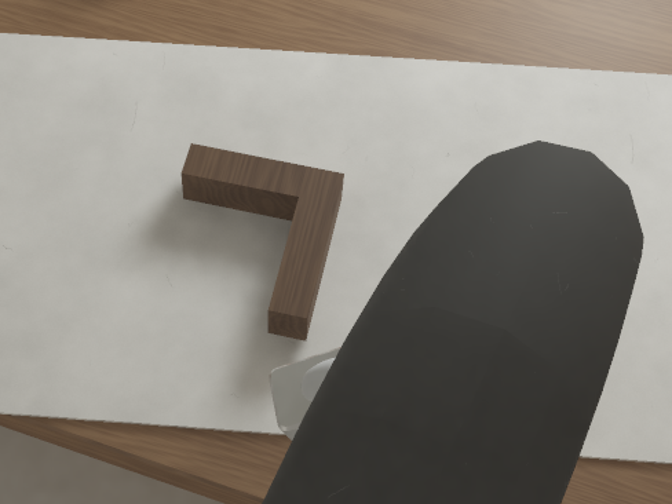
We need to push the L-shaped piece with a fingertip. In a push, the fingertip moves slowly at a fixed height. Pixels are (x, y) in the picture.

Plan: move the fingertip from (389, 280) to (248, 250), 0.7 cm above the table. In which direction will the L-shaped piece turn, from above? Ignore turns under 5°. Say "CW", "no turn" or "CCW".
CW
